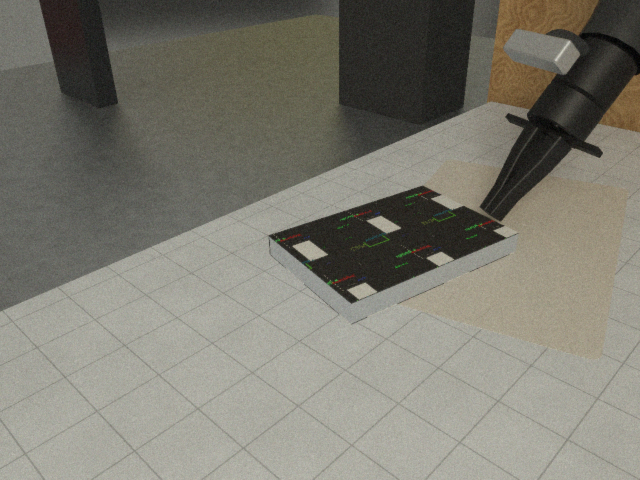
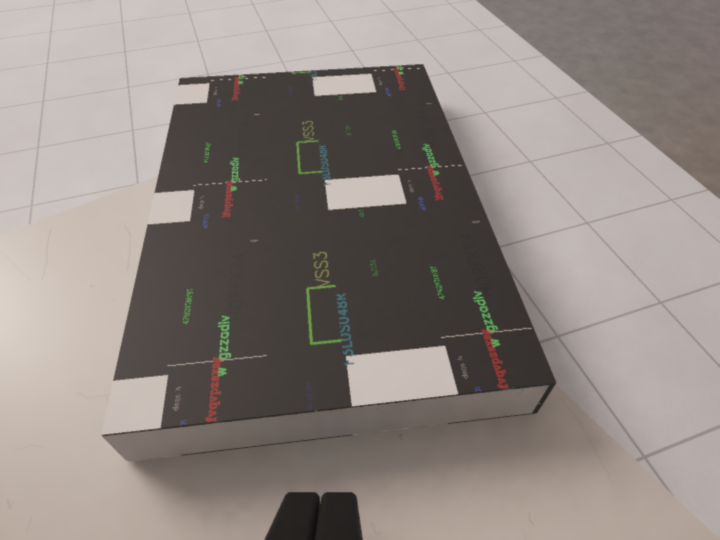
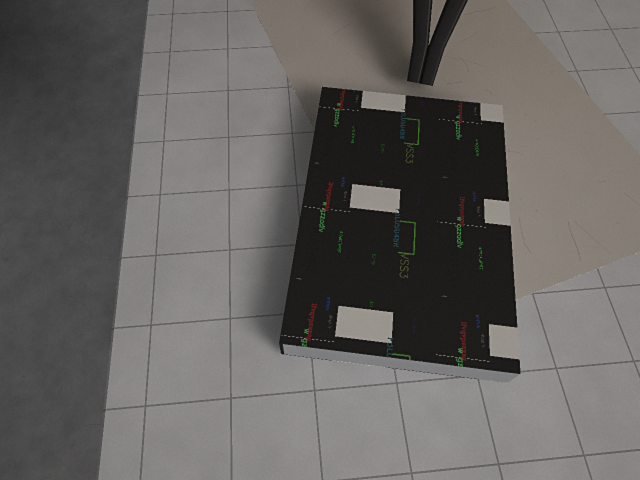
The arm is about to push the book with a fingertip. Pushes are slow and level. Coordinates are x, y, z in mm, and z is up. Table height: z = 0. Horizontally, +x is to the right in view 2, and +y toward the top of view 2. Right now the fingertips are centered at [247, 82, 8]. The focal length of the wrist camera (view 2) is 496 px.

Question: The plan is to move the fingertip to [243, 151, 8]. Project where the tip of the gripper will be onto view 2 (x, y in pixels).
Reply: [318, 317]

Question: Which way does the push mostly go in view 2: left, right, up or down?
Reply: up

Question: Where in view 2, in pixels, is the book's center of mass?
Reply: [317, 207]

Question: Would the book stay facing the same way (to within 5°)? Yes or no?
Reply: Yes

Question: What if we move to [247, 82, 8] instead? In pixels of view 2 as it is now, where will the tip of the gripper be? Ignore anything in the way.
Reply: [320, 529]

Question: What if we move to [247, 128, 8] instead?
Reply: [327, 375]
